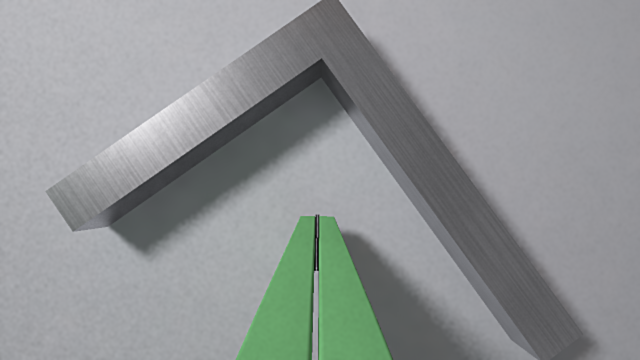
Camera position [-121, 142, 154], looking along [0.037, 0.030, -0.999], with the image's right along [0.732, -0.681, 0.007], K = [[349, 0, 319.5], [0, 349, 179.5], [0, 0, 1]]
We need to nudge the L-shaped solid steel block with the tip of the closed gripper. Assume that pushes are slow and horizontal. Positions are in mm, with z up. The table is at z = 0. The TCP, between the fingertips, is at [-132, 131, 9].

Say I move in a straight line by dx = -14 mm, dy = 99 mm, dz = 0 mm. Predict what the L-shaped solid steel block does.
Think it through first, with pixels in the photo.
The push goes from [317, 231] to [132, 80].
In the photo, it goes mostly left.
The center of mass is at [330, 156].
The push's line passes below the center of mass.
Pushing left, below the center of mass, turns it clockwise.
Answer: It slides, and turns clockwise by about 15° (seen from above).
